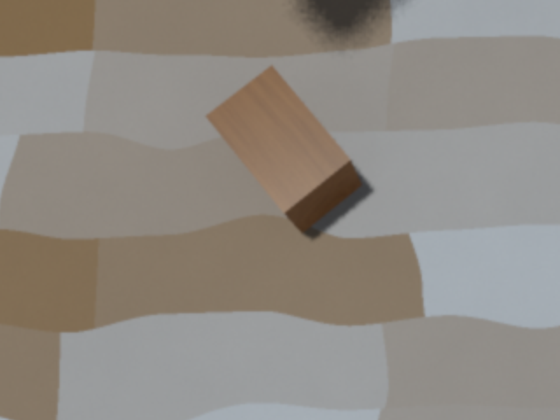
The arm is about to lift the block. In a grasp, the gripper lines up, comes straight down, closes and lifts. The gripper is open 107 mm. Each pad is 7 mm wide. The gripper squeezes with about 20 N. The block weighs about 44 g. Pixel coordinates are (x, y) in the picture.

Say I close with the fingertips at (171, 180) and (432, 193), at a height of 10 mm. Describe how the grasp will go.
It's held firmly, and lifts cleanly.
